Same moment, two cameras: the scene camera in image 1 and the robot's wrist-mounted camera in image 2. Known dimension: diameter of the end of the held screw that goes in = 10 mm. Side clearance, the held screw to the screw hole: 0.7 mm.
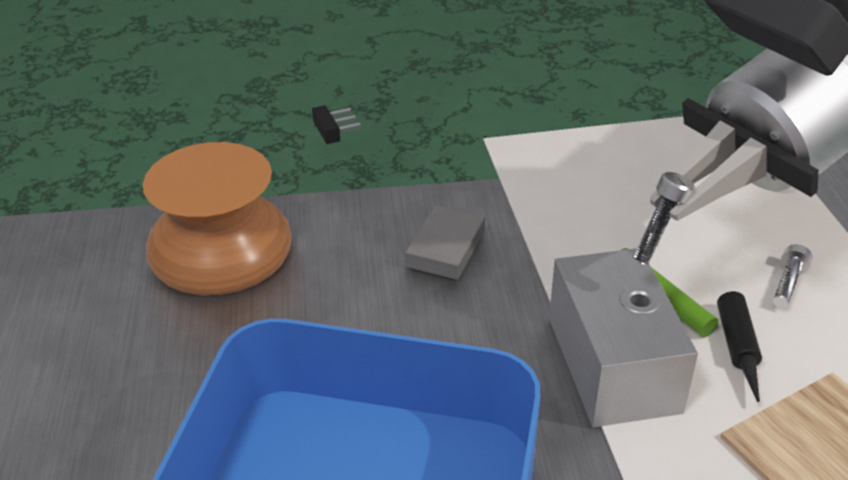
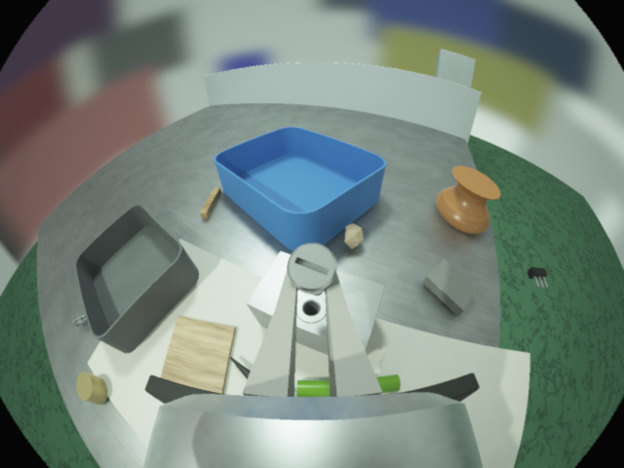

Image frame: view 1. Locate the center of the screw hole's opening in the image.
(640,299)

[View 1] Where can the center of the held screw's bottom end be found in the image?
(640,260)

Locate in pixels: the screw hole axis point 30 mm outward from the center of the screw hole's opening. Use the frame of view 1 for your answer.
(647,259)

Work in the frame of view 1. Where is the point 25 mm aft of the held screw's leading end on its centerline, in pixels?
(658,222)

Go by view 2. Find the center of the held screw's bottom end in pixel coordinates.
(316,288)

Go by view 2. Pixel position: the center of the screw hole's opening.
(311,307)

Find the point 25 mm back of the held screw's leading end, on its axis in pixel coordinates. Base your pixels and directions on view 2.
(314,280)

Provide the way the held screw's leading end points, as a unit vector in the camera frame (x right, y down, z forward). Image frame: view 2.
[0.05, 0.39, 0.92]

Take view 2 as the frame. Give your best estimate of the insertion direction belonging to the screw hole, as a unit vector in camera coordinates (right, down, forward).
[0.03, 0.69, 0.73]

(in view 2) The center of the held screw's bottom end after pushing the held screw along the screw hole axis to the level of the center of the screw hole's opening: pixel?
(316,306)

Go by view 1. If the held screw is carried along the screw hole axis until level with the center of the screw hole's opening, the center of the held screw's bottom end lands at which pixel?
(634,295)

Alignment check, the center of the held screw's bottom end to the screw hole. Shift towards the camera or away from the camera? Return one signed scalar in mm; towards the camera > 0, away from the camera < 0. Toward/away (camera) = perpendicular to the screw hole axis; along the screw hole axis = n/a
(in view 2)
0.6

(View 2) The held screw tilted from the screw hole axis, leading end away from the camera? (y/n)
yes

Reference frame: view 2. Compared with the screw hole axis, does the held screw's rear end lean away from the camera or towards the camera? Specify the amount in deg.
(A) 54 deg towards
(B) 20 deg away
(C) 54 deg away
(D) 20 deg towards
D

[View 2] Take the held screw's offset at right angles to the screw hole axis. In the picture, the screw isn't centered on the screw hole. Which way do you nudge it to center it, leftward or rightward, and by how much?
Leftward, 3.9 mm

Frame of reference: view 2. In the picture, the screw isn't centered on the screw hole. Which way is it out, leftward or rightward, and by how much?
Rightward, 3.9 mm

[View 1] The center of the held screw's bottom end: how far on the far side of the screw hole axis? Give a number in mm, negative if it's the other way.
1.9

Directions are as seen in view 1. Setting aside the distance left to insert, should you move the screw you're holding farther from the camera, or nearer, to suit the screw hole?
Nearer
